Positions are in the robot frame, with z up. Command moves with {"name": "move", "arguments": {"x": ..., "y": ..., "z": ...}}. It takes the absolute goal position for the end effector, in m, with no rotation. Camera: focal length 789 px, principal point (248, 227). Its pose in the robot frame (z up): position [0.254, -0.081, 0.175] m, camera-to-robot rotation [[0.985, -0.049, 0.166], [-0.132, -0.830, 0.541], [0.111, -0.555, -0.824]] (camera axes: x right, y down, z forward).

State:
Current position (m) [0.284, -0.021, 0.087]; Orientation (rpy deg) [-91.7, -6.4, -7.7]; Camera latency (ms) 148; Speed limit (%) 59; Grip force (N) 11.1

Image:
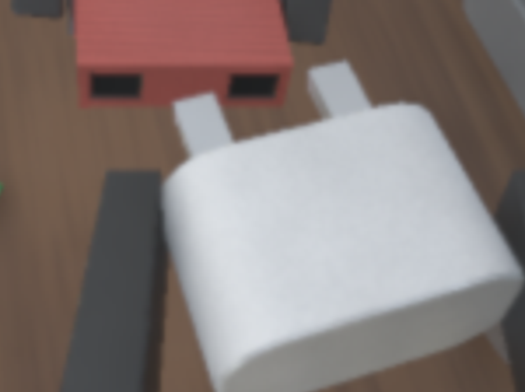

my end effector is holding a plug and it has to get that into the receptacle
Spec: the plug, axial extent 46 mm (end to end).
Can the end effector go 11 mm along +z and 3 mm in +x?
{"name": "move", "arguments": {"x": 0.287, "y": -0.021, "z": 0.098}}
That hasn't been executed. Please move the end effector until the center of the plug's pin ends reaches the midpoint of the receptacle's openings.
{"name": "move", "arguments": {"x": 0.273, "y": -0.018, "z": 0.084}}
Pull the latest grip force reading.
11.1 N
